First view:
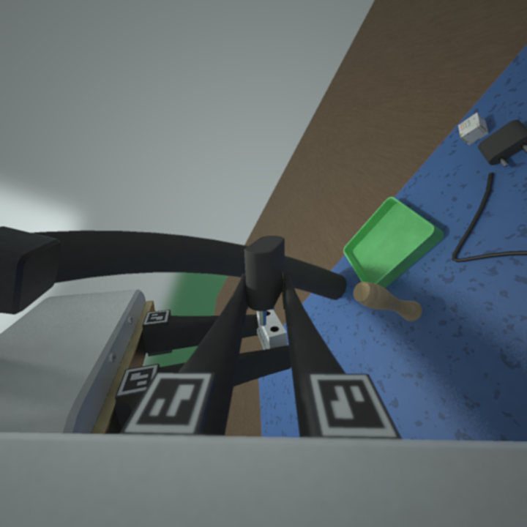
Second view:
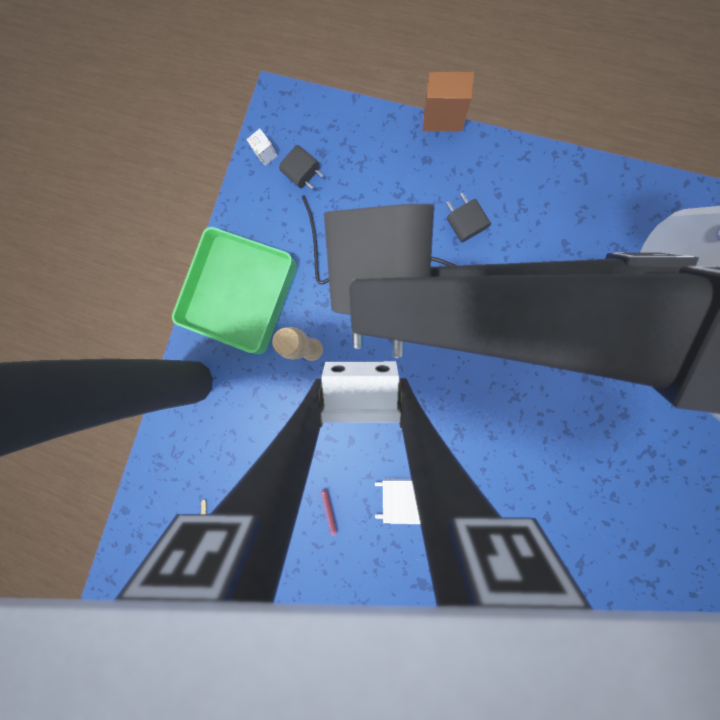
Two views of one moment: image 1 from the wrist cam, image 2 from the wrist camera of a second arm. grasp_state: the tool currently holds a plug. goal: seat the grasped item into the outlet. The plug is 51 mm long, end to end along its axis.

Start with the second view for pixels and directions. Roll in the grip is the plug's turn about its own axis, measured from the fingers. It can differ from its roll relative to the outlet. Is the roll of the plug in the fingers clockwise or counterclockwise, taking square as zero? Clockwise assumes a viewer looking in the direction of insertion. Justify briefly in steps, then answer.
Across its tip, its midline runs from (353,346) to (402,357)
Square in the fingers, that would run from (350,349) to (405,354)
So it's rolled about 17° clockwise
=> clockwise
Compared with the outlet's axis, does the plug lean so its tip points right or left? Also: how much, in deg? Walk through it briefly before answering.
Tip at (377,351)
50 mm back along its center line: (375,211)
If it were straight, that would be at (378,211)
The difference has a component of 3.5 px left
At about 3.08 px/mm, that's 3.5 / 3.08 = 1.1 mm
Its rear end leans asin(1.1 / 50) = 1° that way, so its tip points right
=> right, 1°
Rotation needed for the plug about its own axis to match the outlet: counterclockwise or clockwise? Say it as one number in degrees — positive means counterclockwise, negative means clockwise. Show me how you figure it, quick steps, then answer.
Across its tip, its midline runs from (353,346) to (402,357)
Matched to the outlet, that would run from (348,352) to (406,350)
So it's rolled about 34° clockwise
=> +34
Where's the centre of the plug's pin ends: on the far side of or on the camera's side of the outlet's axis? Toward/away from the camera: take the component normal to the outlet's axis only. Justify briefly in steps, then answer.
The second view: tip at (377,351), outlet at (360,368)
The first view: tip at (267,316), outlet at (270,320)
Let g be the gap along the axis, d the offset away from the second view's camera, and s the offset to the right in the second view
s ≈ 7.0 mm
In the second view it looks 6.8 mm out along the axis: 0.87 g + 0.5 d - 0.02 s = 6.8
In the first view it looks -1.5 mm across the axis (right is positive): 0.97 d + 0.24 s = -1.5
Solving: g = 9.9 mm, d = -3.3 mm
=> camera's side
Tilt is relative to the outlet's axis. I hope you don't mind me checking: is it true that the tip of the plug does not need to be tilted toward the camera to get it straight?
Yes
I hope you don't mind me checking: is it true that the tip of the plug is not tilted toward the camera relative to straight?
No
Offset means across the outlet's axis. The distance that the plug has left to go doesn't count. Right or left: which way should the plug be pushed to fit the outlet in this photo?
It should be pushed to the left.
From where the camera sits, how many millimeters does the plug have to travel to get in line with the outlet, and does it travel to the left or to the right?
7.0 mm, to the left
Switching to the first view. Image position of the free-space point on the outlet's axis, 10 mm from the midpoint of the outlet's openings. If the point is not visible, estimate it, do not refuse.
(269,309)
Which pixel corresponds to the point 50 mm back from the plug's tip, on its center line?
(266,244)
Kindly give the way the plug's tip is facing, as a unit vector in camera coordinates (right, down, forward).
[0.03, 0.94, 0.35]
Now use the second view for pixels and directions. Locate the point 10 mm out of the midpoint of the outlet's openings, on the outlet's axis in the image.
(359,347)
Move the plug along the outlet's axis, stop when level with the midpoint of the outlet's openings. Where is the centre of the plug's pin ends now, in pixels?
(376,372)
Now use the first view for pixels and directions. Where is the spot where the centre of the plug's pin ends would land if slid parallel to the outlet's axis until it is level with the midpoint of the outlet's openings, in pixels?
(268,328)
